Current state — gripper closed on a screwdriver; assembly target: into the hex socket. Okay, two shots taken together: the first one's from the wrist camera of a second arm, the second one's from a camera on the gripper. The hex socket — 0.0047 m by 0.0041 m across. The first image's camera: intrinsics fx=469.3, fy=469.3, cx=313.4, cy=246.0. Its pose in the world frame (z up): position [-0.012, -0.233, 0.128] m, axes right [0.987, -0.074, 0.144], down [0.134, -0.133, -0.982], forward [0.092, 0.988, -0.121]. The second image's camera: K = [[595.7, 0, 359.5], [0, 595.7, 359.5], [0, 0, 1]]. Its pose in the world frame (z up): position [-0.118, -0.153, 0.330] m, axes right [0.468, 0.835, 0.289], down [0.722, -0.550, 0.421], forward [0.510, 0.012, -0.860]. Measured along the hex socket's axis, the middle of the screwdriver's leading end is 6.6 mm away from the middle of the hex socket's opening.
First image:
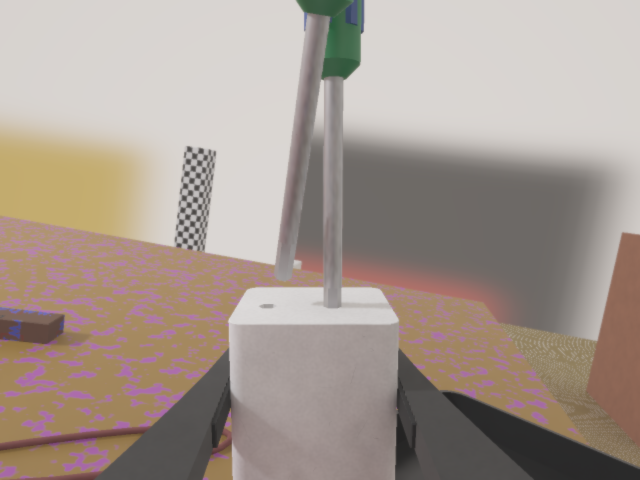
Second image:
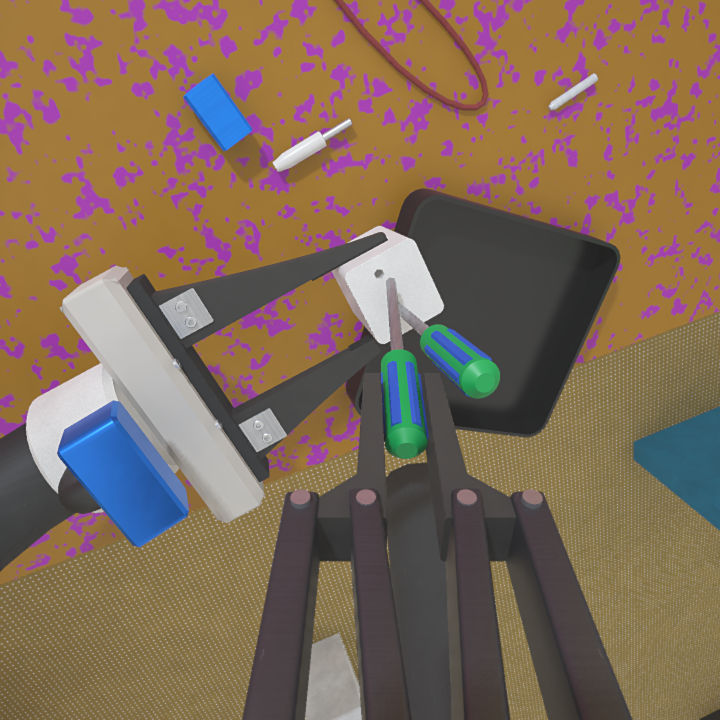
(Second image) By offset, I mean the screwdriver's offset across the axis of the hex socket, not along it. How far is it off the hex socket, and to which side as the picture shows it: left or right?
3.4 mm to the right
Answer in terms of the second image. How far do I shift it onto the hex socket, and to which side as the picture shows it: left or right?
3.4 mm to the left
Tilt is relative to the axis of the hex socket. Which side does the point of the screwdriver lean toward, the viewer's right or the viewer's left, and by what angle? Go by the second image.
The viewer's right, 12°
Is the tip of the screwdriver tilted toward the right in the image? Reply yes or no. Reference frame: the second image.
yes
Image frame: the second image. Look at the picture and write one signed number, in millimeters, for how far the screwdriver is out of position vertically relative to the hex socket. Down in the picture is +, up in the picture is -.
+2.1 mm
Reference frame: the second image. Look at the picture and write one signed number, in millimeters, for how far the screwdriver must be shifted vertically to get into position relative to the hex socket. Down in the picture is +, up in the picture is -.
-2.1 mm
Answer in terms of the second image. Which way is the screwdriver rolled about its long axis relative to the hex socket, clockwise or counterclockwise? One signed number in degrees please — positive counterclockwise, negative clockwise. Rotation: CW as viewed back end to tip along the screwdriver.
-4
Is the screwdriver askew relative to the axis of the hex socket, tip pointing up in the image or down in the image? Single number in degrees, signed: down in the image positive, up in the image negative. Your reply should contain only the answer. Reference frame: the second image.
-16
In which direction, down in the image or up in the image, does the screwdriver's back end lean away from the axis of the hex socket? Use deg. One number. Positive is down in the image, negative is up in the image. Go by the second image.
16
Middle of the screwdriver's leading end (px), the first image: [282, 277]
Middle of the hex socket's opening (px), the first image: [267, 306]
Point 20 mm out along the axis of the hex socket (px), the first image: [266, 222]
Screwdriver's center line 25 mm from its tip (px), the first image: [296, 178]
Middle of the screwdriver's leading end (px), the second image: [390, 281]
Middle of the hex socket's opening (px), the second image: [379, 274]
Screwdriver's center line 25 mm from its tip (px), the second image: [393, 311]
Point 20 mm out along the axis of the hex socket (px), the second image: [391, 283]
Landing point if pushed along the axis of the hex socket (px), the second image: [386, 278]
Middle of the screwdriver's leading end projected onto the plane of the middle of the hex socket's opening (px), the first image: [282, 303]
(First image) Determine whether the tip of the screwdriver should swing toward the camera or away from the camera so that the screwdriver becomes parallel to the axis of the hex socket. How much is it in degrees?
19° toward
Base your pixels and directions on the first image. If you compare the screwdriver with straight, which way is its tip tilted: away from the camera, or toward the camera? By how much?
Away from the camera, 19 degrees
